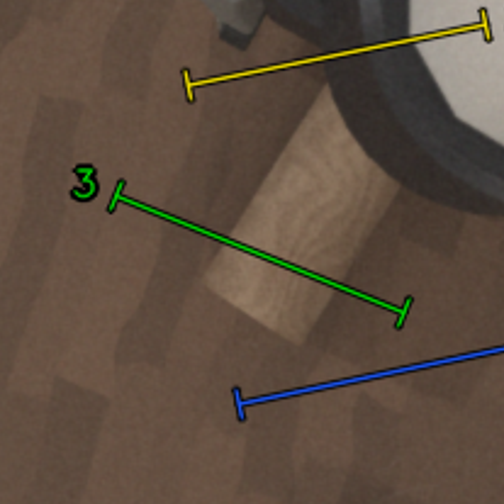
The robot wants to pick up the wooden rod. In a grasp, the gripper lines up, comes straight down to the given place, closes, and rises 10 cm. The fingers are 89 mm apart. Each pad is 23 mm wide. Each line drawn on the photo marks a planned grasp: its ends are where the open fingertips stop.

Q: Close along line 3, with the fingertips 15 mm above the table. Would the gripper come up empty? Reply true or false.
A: false
